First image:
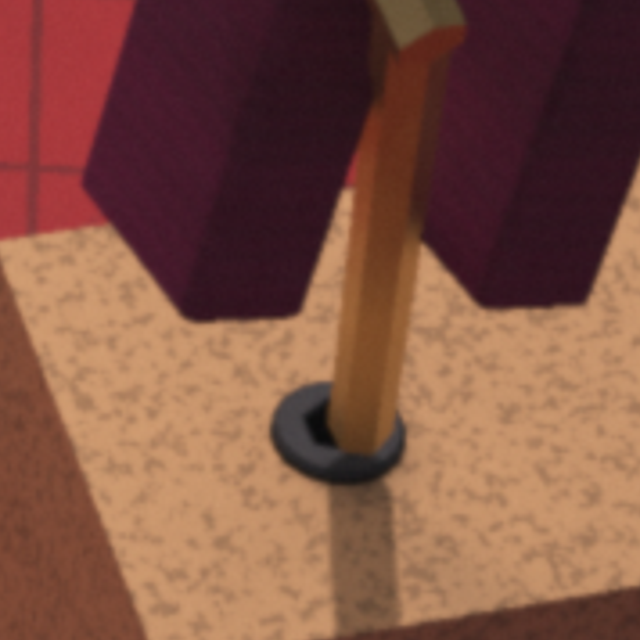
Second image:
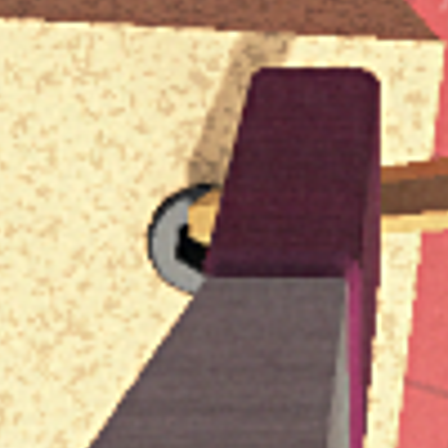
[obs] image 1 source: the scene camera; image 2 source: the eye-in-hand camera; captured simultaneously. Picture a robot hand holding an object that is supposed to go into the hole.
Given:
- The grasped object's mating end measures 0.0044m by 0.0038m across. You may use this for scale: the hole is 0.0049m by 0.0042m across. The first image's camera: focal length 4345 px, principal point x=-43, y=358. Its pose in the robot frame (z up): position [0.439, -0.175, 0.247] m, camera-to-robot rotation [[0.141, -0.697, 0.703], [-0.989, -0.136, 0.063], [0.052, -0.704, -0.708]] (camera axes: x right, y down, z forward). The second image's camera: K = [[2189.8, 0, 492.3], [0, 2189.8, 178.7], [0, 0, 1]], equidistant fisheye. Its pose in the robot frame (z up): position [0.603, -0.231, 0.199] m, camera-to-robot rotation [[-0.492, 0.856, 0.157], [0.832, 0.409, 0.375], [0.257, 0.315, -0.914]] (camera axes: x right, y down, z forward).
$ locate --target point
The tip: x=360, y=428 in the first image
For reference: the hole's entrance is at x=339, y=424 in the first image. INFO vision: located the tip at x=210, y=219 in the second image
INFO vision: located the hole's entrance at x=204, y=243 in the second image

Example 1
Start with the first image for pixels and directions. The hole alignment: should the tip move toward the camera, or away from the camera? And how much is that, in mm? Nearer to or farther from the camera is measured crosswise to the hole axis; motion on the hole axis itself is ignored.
away, 3 mm
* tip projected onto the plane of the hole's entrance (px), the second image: x=206, y=208
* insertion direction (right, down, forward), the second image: [-0.26, -0.32, 0.91]
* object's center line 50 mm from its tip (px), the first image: x=400, y=124
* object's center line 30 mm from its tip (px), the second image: x=370, y=201

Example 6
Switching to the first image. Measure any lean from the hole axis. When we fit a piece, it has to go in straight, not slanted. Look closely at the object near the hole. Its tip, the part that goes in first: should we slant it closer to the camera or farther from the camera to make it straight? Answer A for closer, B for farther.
A

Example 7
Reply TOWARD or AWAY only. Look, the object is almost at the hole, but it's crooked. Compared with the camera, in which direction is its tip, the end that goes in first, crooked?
AWAY
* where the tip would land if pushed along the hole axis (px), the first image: x=355, y=455
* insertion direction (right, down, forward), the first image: [-0.05, 0.70, 0.71]
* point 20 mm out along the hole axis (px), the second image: x=243, y=340
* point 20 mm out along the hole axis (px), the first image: x=375, y=208

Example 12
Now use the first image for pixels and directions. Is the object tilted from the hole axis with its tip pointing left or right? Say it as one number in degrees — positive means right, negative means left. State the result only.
1

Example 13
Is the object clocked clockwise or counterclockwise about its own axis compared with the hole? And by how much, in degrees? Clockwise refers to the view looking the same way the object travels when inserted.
counterclockwise, 6°

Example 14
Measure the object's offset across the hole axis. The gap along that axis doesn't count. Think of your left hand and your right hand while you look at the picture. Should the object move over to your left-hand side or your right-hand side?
It should move over to the left-hand side.

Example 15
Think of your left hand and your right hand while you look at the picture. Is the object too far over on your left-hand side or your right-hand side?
It's too far over on the right-hand side.
